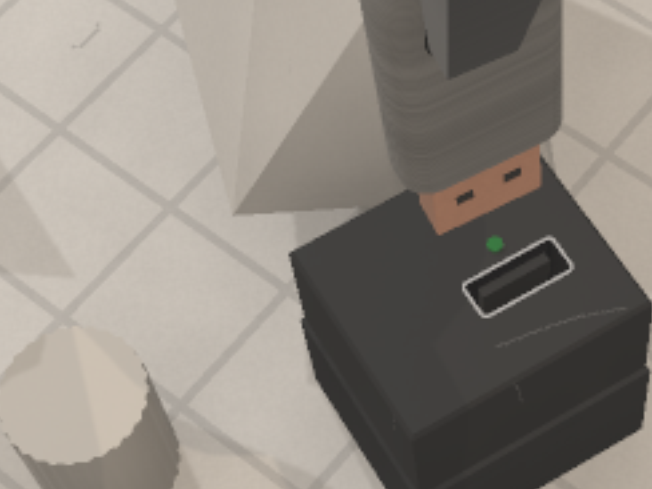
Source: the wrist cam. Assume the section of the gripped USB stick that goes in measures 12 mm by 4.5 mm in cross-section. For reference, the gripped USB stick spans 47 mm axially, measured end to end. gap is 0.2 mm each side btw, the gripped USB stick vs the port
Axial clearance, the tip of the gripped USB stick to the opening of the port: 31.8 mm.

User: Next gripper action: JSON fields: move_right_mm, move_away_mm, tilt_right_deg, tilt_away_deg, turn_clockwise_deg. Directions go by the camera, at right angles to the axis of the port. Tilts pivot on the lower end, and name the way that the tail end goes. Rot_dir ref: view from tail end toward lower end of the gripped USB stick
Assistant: {"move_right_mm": 3.9, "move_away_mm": 7.6, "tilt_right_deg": 1, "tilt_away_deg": 4, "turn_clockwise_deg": -5}
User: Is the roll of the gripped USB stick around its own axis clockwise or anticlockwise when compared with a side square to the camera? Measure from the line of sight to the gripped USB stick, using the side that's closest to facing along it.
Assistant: Anticlockwise
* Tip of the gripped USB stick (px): [480, 194]
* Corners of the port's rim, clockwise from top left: [463, 286], [550, 238], [571, 268], [484, 316]
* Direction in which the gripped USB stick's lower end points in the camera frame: [0.06, 0.38, 0.92]
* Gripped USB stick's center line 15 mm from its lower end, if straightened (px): [476, 112]
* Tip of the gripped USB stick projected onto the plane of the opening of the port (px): [487, 333]
